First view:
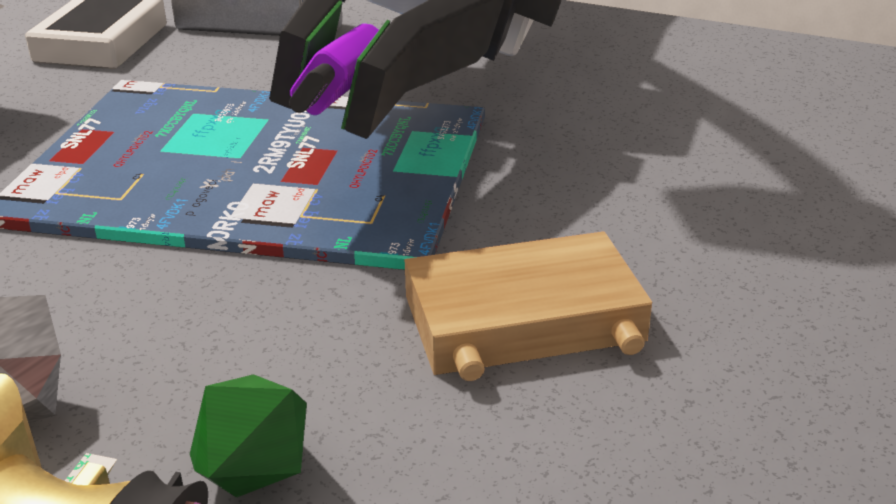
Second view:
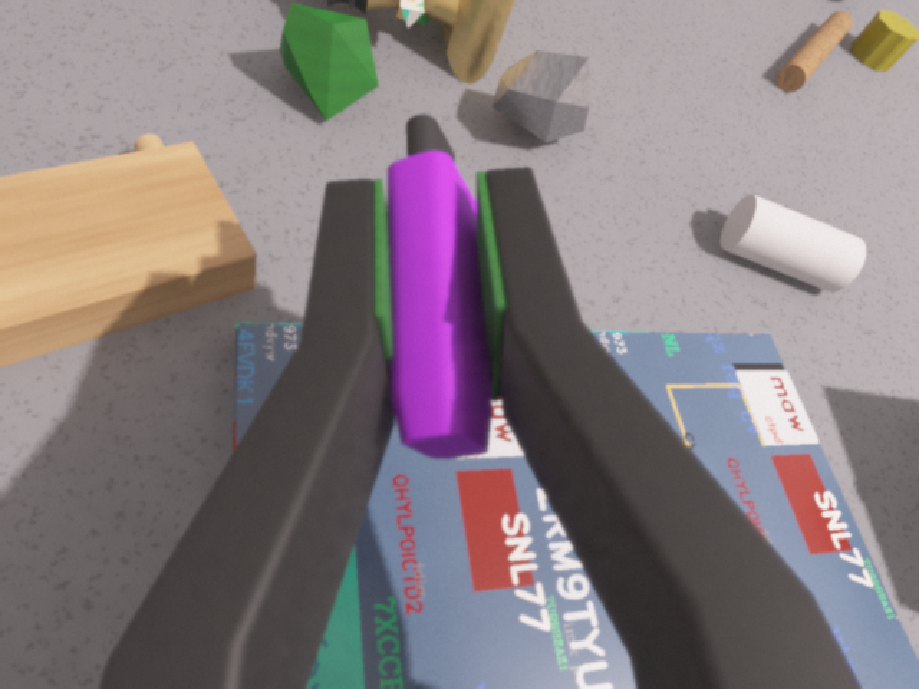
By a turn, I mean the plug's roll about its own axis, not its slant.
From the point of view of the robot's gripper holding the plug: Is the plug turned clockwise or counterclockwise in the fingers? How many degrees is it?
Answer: counterclockwise, 19 degrees

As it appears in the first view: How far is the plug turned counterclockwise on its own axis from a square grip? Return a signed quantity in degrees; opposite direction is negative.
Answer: -19

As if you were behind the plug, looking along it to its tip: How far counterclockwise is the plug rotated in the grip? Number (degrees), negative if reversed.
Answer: 19

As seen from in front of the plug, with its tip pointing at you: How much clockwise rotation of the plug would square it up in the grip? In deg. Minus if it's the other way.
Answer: -19
